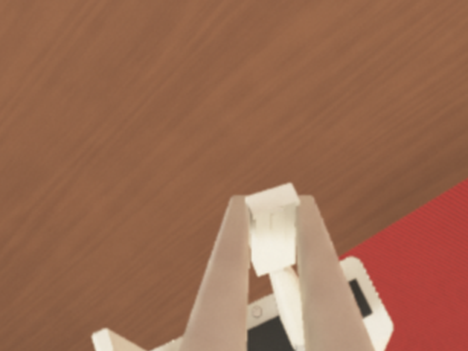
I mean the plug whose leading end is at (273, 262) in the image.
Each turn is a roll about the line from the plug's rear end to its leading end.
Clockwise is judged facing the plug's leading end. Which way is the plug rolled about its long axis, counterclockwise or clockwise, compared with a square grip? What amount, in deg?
clockwise, 20.2°
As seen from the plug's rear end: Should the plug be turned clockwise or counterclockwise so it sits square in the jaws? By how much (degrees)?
clockwise, 20.2°
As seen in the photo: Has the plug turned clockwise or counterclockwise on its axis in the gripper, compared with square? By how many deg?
counterclockwise, 20.2°
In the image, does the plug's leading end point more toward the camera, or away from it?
away
